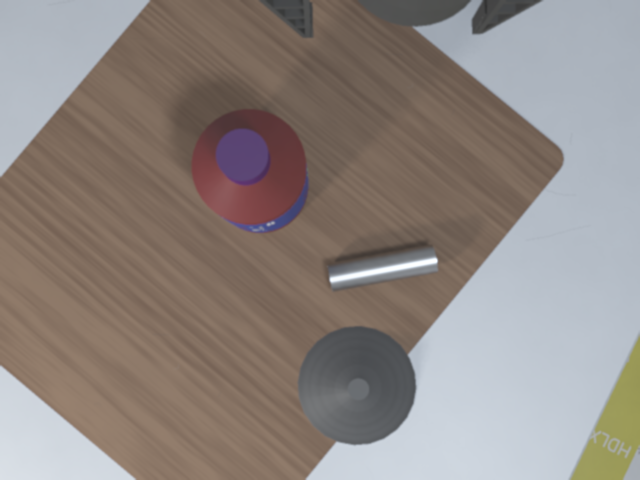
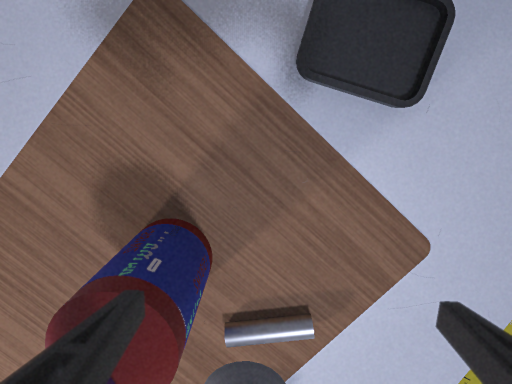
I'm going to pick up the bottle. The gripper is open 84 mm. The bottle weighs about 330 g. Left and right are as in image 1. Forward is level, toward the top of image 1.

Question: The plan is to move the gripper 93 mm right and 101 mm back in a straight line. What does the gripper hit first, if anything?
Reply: Nothing
